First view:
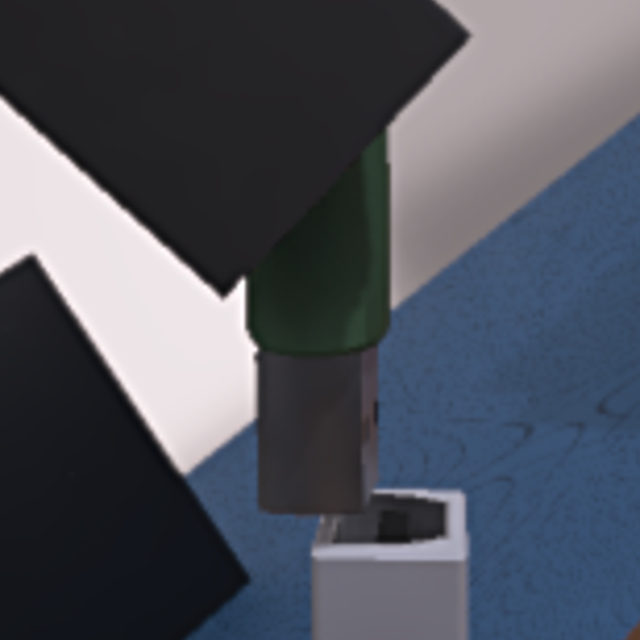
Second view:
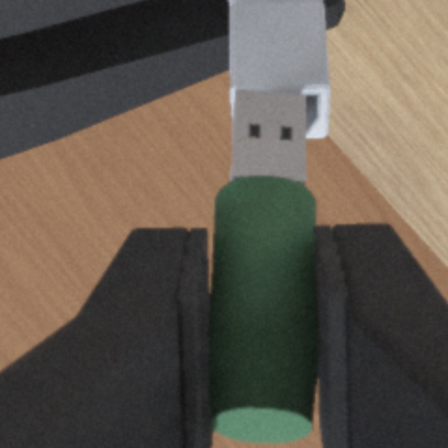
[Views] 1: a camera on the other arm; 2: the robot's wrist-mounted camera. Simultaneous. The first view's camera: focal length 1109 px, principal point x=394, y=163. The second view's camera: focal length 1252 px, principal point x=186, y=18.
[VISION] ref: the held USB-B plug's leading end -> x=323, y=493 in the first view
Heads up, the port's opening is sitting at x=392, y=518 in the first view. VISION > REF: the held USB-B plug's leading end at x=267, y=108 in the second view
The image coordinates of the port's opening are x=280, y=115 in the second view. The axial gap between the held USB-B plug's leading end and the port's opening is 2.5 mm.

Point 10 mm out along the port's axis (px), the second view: x=283, y=186
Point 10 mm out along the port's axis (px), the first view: x=391, y=388
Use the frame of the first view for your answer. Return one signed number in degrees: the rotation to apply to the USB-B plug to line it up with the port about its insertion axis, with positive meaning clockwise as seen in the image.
-7
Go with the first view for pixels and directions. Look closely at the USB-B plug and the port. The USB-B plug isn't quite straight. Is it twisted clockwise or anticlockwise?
clockwise
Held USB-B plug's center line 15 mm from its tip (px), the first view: x=319, y=294
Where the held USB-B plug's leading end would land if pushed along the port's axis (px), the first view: x=323, y=526
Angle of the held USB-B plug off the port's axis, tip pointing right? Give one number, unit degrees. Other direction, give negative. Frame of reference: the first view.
0
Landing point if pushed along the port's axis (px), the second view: x=266, y=90
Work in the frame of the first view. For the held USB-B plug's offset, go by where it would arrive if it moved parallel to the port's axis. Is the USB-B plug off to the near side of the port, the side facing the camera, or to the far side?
near
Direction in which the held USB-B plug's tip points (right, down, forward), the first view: [0.01, 0.99, 0.15]
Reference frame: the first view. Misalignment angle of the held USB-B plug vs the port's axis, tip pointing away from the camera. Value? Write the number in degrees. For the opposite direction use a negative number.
2
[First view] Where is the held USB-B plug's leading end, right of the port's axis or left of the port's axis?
Left
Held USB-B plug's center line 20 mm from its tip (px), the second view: x=264, y=263
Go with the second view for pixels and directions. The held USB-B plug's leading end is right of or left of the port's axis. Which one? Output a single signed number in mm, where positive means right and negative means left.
-2
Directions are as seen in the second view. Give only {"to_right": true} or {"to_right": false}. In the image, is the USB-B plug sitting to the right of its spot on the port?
{"to_right": false}
